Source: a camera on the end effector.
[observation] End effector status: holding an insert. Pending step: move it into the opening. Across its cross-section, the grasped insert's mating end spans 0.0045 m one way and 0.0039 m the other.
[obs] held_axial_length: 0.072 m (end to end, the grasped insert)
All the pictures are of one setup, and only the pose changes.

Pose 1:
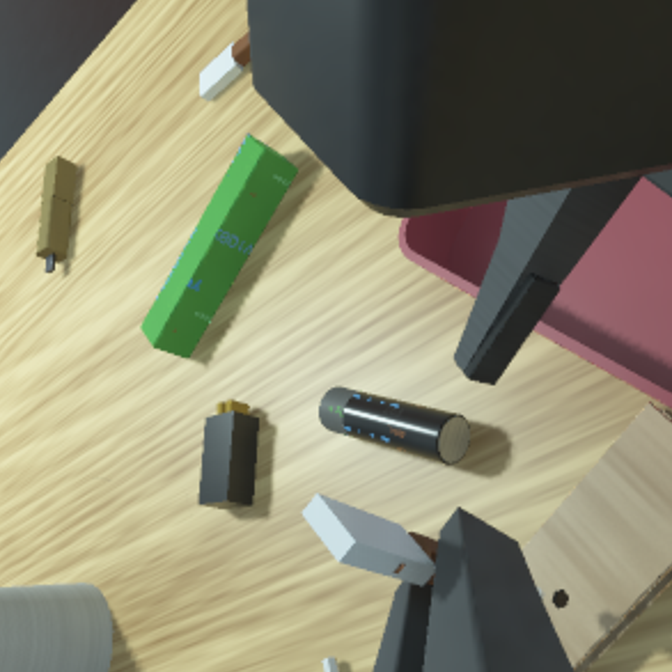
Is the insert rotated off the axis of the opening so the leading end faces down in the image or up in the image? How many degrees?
down, 6°
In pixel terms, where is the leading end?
(536, 596)
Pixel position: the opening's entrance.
(560, 598)
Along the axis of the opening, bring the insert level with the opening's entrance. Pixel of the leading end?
(560, 599)
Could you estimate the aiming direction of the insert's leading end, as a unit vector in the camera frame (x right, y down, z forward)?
[0.53, 0.26, 0.81]
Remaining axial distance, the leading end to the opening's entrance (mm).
11 mm

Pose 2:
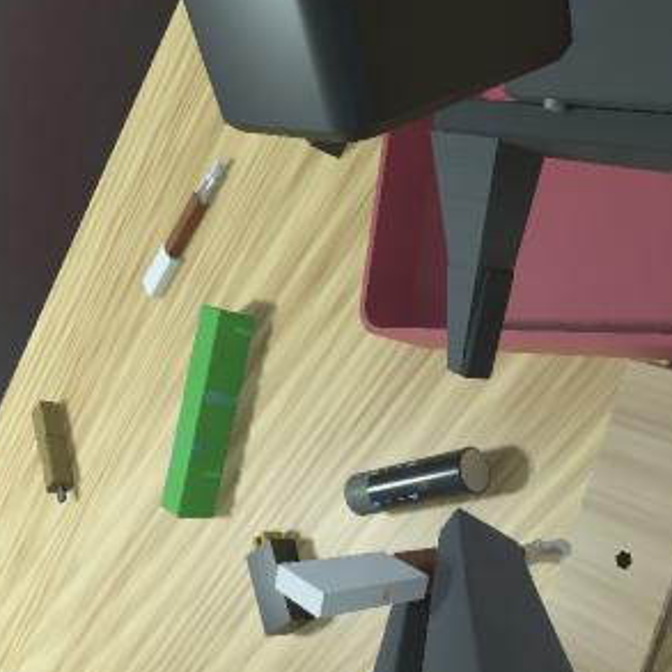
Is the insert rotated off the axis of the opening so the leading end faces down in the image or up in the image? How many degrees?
up, 5°
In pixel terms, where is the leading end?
(564, 548)
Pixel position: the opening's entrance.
(623, 560)
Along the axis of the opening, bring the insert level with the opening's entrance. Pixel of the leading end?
(625, 548)
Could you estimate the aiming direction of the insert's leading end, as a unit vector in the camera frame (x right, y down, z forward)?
[0.68, -0.04, 0.73]
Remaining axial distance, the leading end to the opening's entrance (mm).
27 mm

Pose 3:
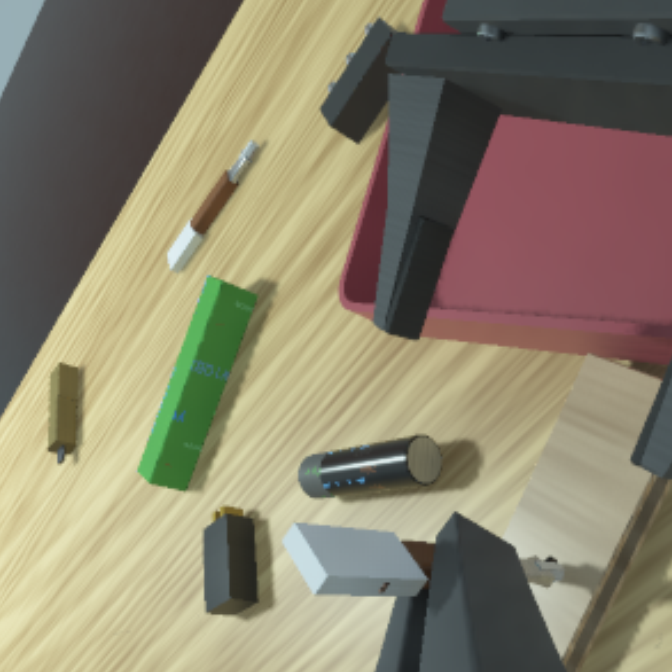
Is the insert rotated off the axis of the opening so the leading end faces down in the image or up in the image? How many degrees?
up, 5°
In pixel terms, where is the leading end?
(557, 572)
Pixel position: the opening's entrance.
(550, 566)
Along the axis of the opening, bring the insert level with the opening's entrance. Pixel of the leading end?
(558, 572)
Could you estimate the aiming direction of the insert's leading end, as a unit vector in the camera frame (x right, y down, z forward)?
[0.65, 0.11, 0.75]
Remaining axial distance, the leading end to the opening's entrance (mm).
0 mm
